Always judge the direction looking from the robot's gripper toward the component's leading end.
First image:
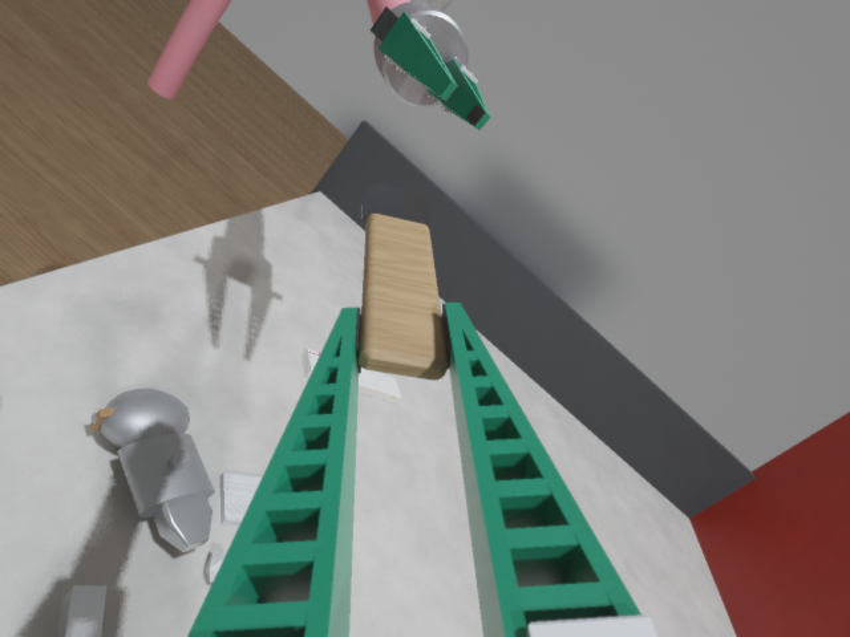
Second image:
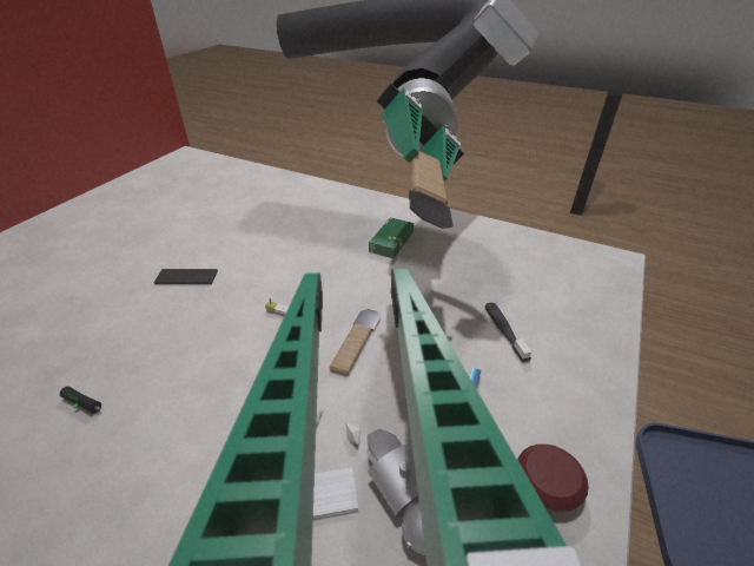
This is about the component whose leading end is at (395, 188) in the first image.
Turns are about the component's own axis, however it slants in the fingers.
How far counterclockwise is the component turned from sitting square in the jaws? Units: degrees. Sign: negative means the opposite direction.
-17
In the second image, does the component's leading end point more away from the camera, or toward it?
toward
